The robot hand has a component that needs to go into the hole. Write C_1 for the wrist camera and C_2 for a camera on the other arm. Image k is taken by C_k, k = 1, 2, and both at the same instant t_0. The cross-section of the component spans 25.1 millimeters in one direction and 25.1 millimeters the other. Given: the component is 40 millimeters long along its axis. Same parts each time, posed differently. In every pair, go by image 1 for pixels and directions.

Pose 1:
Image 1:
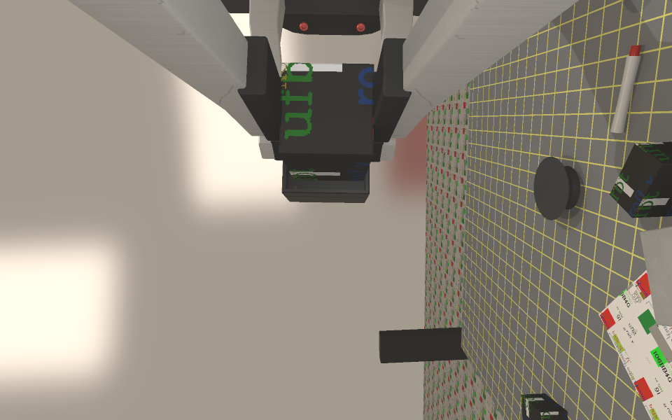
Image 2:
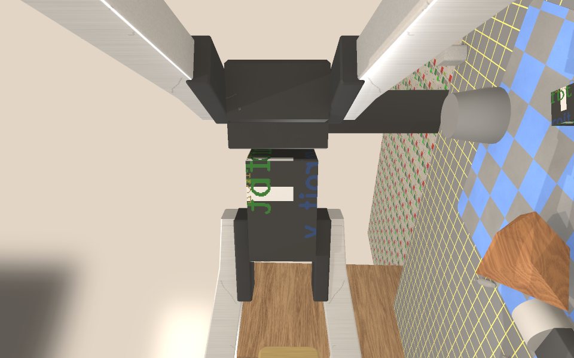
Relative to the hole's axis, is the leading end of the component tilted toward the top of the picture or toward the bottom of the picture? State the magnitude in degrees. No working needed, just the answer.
0°
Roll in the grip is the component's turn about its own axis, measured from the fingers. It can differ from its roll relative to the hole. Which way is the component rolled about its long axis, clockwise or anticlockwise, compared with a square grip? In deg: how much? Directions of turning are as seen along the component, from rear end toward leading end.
0°
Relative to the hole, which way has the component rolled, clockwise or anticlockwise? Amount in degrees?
0°
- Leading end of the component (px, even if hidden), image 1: (329, 147)
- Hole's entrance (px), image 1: (326, 150)
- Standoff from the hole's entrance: 4.4 mm

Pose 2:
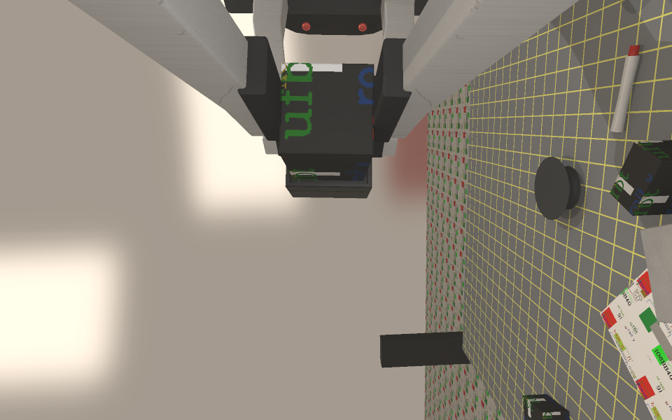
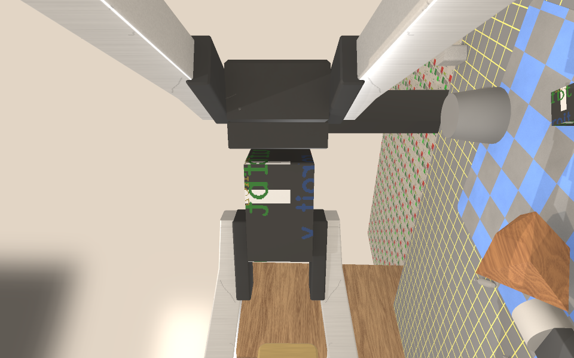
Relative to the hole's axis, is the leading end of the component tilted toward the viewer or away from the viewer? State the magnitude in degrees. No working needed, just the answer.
1° away
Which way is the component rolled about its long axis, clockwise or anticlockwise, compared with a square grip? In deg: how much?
0°
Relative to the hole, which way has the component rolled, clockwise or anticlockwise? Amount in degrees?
0°
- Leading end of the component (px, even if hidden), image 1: (329, 146)
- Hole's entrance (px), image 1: (329, 144)
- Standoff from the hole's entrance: 6.3 mm
